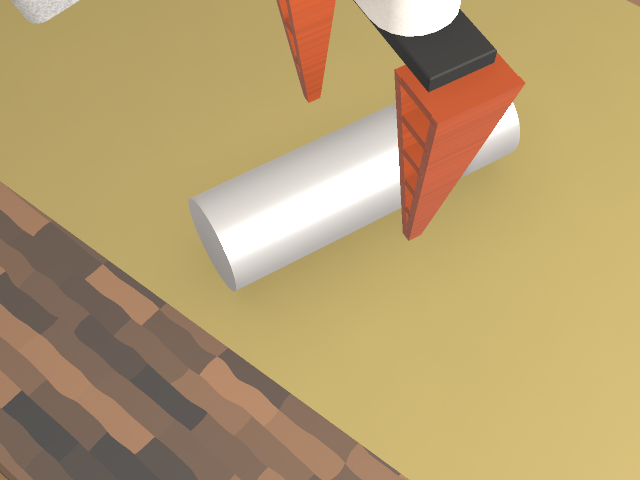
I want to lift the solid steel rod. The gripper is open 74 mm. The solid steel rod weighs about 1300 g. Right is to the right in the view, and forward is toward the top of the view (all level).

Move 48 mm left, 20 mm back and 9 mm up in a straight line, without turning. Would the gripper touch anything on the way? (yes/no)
no
